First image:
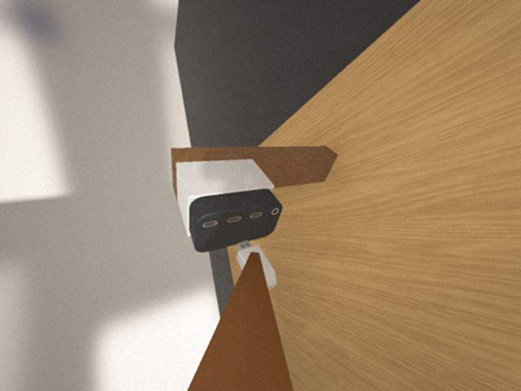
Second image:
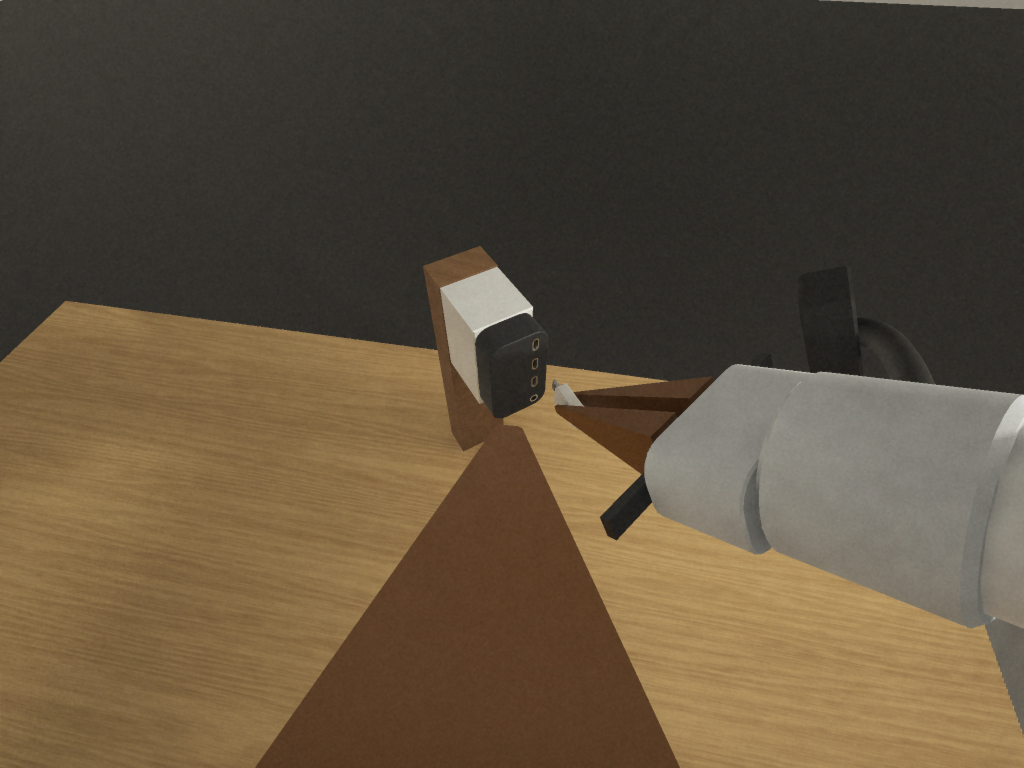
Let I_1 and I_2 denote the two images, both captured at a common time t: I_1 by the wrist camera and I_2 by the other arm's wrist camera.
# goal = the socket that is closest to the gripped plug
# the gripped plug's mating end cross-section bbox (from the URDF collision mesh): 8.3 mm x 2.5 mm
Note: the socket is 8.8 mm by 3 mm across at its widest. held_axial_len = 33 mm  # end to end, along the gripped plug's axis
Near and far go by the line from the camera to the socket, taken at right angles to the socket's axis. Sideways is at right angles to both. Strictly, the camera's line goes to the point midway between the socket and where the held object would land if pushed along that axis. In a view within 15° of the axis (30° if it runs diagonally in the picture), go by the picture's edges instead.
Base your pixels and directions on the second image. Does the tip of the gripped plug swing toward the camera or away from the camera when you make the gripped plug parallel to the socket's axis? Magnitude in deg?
3 degrees away

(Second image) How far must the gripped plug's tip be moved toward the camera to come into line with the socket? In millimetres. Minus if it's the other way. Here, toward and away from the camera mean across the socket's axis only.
-2

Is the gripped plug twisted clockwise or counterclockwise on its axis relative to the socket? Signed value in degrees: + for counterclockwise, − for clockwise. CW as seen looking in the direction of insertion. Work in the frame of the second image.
0

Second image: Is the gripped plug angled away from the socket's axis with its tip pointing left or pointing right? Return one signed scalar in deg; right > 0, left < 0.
+3

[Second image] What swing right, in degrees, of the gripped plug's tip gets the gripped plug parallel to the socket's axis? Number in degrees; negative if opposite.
-3

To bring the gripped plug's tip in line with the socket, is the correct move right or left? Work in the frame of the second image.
Left

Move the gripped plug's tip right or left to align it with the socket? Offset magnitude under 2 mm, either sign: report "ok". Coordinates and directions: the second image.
ok

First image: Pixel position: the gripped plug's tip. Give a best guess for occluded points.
x=242, y=242

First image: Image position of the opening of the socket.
x=234, y=219

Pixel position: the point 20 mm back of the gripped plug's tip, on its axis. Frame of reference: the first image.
x=257, y=268

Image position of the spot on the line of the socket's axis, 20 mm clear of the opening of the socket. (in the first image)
x=245, y=240

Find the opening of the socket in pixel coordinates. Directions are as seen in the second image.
x=535, y=363

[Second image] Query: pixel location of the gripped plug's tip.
x=553, y=383

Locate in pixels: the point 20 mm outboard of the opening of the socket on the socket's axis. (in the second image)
x=551, y=384

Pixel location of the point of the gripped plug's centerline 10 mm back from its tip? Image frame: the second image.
x=562, y=395

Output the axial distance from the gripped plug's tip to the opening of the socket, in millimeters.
22

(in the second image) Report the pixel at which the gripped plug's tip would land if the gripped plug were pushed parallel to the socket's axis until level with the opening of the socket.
x=535, y=361

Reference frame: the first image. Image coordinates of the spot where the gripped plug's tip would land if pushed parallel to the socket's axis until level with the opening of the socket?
x=231, y=219
